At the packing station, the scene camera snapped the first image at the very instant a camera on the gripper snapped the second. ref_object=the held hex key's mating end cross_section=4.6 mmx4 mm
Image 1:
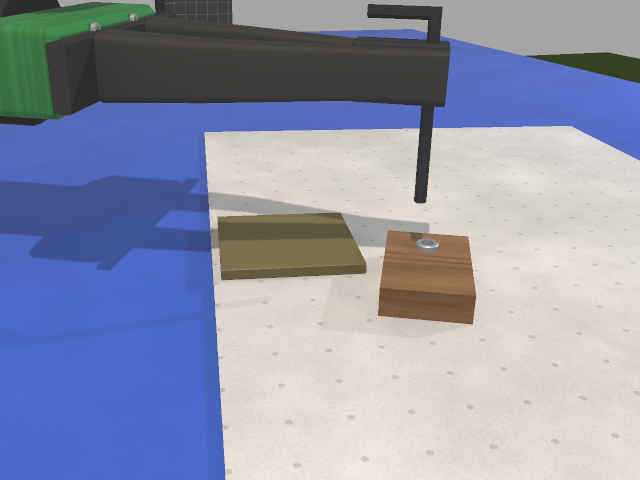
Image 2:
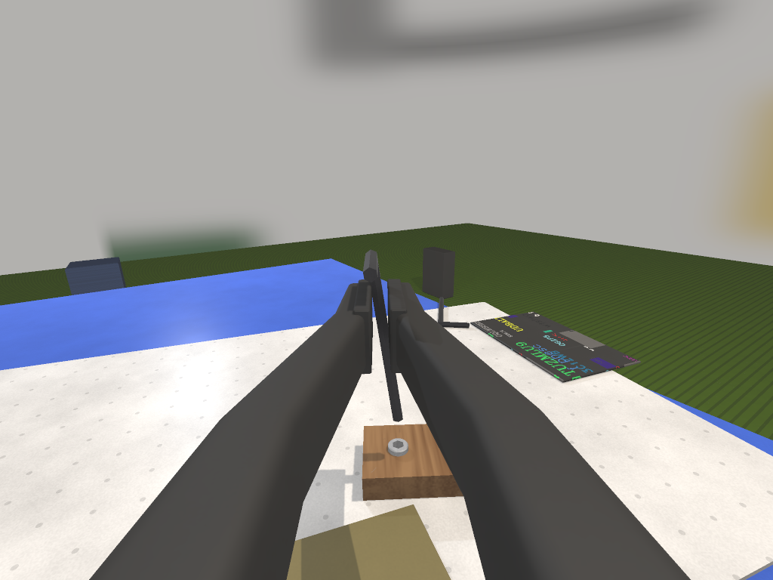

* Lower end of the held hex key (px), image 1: [420, 202]
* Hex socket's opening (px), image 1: [427, 242]
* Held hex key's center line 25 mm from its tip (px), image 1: [425, 135]
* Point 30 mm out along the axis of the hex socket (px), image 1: [434, 166]
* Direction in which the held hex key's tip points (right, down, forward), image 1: [-0.04, 0.96, 0.27]
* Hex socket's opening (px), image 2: [398, 444]
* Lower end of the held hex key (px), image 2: [398, 419]
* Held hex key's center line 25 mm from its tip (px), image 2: [389, 364]
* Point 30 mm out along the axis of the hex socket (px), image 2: [397, 382]
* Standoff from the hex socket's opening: 15.7 mm
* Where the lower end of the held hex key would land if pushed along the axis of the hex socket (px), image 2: [398, 451]
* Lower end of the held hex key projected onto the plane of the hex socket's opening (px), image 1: [416, 241]
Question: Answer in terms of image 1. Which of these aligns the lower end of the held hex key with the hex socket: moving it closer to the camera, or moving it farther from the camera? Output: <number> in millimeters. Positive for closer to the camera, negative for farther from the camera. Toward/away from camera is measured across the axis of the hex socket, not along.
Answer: 0.1
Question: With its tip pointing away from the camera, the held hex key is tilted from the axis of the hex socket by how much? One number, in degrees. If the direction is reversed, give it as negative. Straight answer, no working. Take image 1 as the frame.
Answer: -8
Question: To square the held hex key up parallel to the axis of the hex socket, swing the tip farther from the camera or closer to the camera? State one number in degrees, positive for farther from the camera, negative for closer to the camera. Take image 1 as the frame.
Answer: 8
